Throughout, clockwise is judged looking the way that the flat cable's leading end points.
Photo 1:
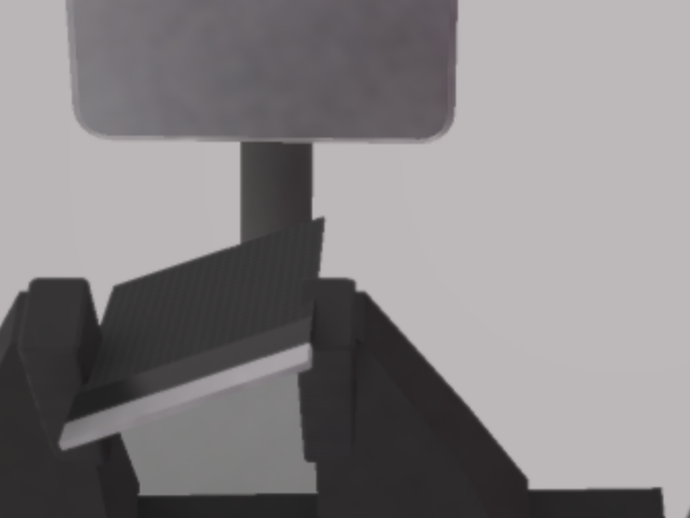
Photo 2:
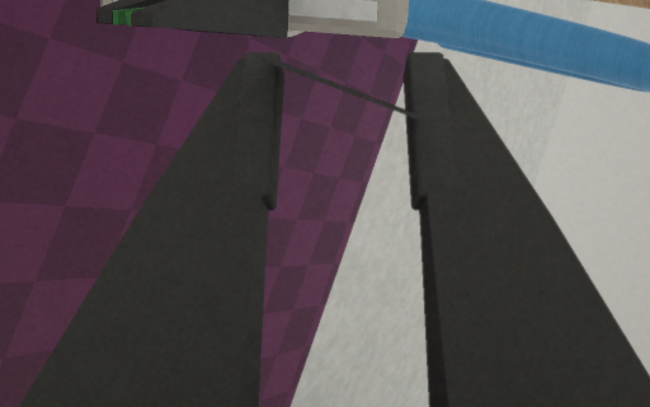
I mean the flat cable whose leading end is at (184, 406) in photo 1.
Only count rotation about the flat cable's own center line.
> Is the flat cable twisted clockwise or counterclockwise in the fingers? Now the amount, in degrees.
Clockwise, 20.8 deg

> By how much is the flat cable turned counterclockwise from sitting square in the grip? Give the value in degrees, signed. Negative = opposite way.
-20.8
